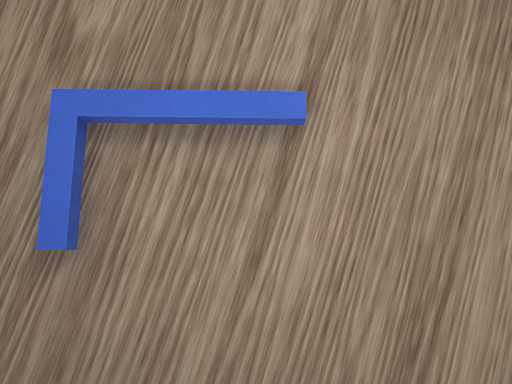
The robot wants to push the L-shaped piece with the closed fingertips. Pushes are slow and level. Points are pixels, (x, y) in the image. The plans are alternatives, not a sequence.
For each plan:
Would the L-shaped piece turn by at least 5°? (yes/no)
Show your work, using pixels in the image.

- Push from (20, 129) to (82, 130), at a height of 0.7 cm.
Center of mass: (141, 132)
Looking along the push, its line passes 0.1 cm left of the center of mass.
That leaves almost no lever to turn it.
Answer: no

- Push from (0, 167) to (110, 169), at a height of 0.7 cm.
Center of mass: (141, 132)
Looking along the push, its line passes 2.2 cm right of the center of mass.
Pushing on the right turns it counterclockwise.
Answer: yes

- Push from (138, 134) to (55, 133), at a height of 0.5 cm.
Center of mass: (141, 132)
Looking along the push, its line passes 0.1 cm left of the center of mass.
That leaves almost no lever to turn it.
Answer: no

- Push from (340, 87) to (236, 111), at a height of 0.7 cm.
Center of mass: (141, 132)
The line of the push goes through the center of mass.
That leaves almost no lever to turn it.
Answer: no

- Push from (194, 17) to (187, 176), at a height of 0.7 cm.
Center of mass: (141, 132)
Looking along the push, its line passes 2.8 cm left of the center of mass.
Pushing on the left turns it clockwise.
Answer: yes

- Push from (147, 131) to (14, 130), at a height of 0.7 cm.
Center of mass: (141, 132)
The line of the push goes through the center of mass.
That leaves almost no lever to turn it.
Answer: no

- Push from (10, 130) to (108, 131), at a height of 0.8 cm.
Center of mass: (141, 132)
The line of the push goes through the center of mass.
That leaves almost no lever to turn it.
Answer: no
